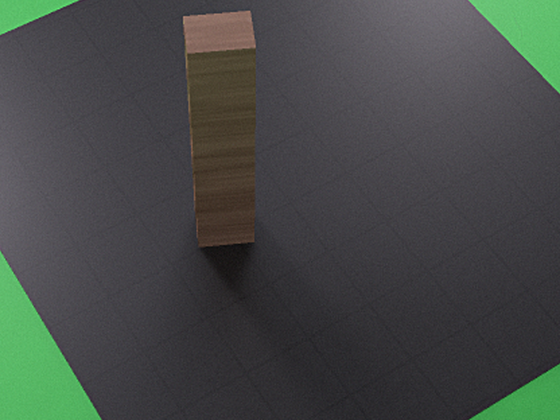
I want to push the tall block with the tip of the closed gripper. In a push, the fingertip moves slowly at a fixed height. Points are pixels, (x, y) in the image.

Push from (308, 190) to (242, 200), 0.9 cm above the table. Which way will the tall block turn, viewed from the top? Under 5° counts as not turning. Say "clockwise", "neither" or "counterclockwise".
counterclockwise
